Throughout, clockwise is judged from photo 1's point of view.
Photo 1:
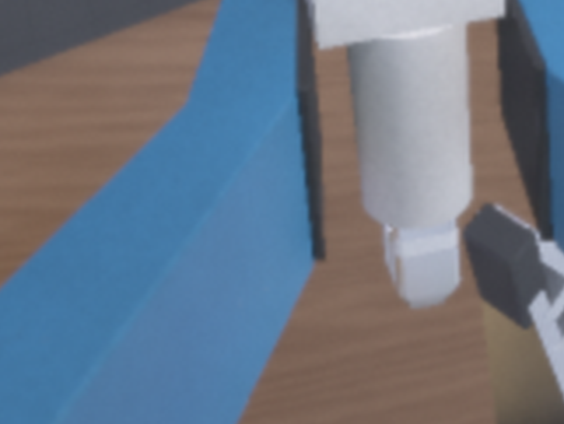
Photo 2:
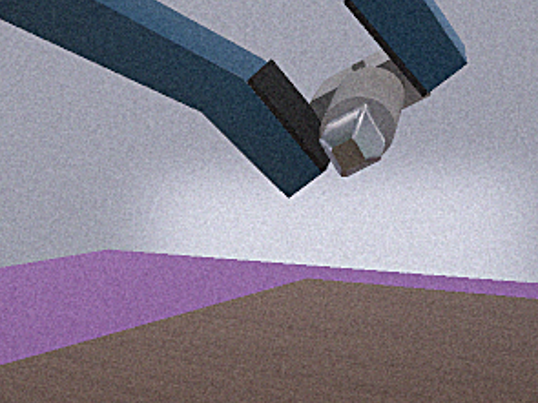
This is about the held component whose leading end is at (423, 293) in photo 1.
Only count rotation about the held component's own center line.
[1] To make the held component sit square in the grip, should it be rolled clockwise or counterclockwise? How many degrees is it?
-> Clockwise, 10°
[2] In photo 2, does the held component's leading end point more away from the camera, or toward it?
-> Toward
